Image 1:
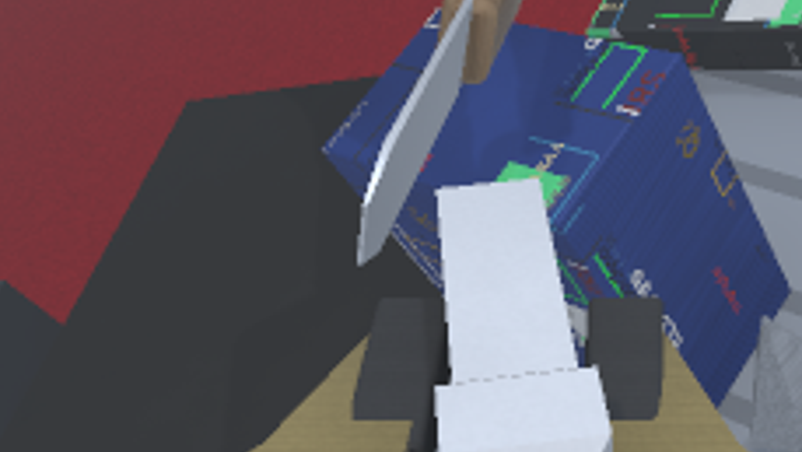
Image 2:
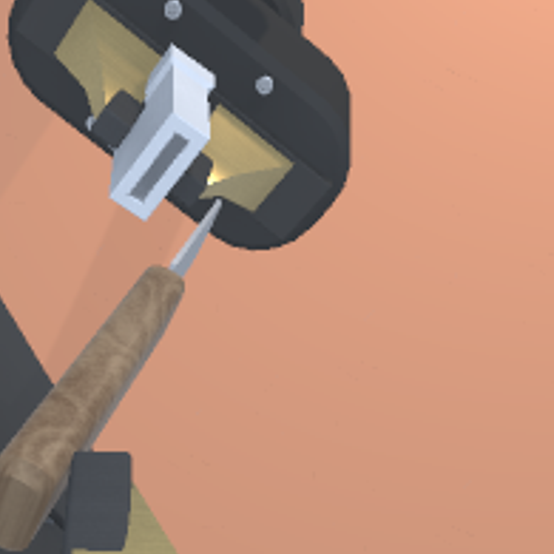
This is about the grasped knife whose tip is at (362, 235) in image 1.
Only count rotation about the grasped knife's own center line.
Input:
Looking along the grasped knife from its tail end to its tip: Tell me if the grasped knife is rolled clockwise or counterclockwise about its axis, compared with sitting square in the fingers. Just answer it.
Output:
clockwise
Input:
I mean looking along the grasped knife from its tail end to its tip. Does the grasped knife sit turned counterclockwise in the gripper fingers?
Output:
no
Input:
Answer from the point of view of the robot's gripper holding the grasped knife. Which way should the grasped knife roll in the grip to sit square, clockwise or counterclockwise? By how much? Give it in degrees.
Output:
counterclockwise, 22°
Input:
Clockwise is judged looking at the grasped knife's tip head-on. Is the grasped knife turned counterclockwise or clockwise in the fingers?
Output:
counterclockwise
